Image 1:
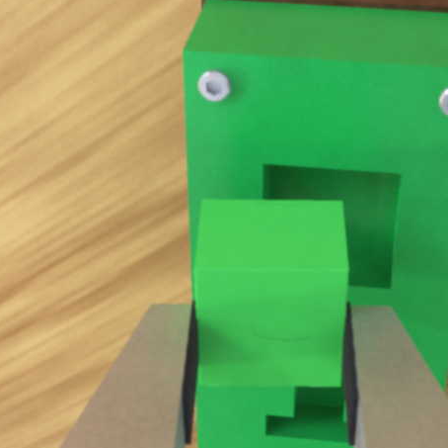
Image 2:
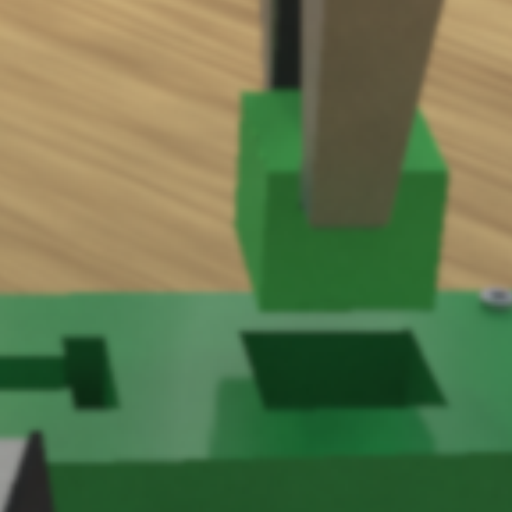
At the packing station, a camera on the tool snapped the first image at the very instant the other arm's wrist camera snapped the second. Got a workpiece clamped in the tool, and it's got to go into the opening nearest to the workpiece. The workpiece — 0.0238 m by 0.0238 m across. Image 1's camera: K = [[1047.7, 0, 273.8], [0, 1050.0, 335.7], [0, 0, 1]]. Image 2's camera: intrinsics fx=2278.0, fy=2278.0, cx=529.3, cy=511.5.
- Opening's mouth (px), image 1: [329, 228]
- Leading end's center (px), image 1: [271, 258]
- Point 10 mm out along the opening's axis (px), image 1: [324, 258]
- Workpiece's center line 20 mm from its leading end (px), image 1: [270, 327]
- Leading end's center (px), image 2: [332, 268]
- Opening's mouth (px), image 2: [341, 368]
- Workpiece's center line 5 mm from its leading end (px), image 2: [334, 236]
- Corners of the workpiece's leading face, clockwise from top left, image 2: [233, 227], [400, 225], [434, 311], [258, 314]
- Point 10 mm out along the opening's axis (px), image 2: [346, 300]
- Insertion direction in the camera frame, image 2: [-0.10, 0.87, 0.47]
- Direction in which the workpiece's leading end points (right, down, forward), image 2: [-0.12, 0.81, 0.57]
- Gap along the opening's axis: 11 mm
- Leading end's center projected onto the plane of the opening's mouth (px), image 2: [327, 339]
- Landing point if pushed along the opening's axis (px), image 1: [278, 226]
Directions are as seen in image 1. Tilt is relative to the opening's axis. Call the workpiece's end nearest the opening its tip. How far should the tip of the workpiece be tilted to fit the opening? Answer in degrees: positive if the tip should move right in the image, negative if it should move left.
+7°
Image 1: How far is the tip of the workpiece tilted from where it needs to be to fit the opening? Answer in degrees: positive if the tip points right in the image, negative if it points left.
-7°
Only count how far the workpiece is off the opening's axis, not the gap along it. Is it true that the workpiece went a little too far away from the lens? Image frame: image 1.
Yes
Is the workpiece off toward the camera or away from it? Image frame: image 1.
away
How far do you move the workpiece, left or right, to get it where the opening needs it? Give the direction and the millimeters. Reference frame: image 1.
9 mm right
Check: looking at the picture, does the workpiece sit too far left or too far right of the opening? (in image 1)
Too far left
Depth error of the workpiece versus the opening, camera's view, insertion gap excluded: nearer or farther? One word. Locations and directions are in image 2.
farther
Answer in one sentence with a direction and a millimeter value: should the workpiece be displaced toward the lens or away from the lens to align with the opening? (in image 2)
It should be displaced 9 mm toward the lens.
